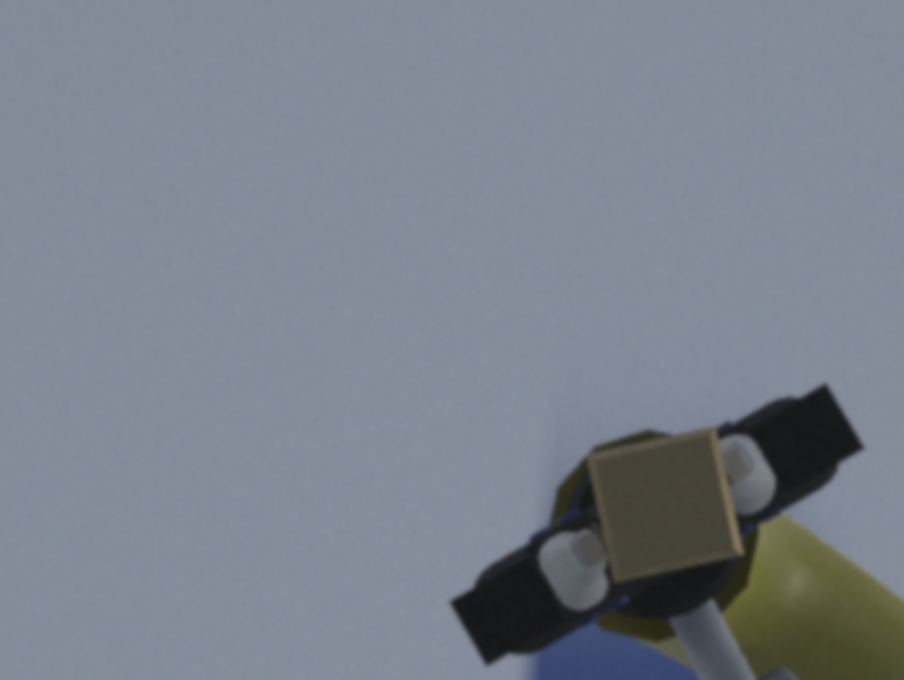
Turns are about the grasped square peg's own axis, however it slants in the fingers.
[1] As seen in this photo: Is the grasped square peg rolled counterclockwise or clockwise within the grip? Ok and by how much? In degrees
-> Clockwise, 18°
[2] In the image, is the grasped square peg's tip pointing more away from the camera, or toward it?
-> Toward
